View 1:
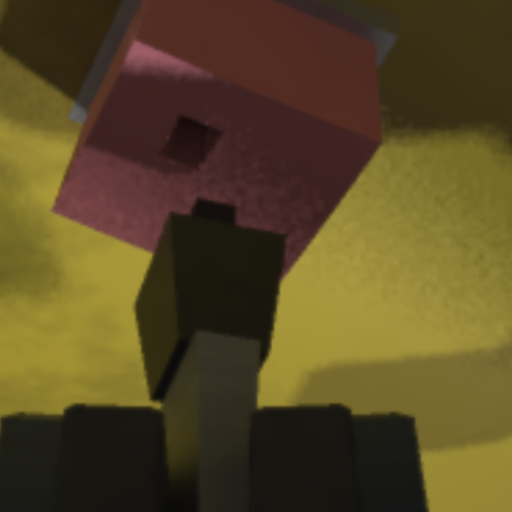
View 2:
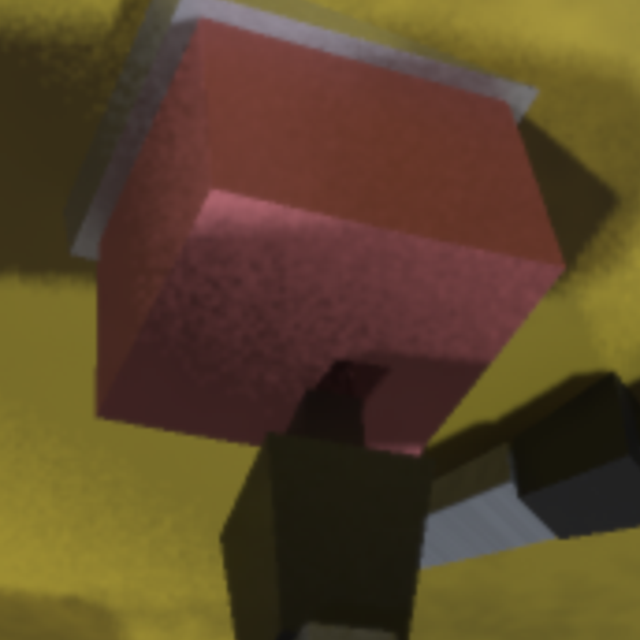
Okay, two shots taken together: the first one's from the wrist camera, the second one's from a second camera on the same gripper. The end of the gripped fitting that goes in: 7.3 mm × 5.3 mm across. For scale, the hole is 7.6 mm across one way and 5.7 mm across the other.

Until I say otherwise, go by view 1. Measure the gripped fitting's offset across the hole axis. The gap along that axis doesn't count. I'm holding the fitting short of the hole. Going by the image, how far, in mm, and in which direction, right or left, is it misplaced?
4 mm, right
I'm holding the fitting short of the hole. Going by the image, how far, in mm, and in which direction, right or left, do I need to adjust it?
4 mm, left
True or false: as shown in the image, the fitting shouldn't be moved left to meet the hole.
False
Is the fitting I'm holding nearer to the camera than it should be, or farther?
It's farther than it should be.
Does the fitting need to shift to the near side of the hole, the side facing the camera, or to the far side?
near
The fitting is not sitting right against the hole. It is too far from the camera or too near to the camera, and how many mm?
Too far from the camera, by 6 mm.
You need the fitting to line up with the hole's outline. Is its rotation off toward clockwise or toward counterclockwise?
It's off toward counterclockwise.
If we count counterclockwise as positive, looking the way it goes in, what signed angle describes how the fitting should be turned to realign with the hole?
-7°
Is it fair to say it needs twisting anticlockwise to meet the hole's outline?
No
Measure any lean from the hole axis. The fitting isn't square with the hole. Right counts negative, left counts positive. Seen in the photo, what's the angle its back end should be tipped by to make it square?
6°
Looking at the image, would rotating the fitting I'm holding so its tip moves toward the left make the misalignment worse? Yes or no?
Yes
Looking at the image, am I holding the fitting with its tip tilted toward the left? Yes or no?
Yes
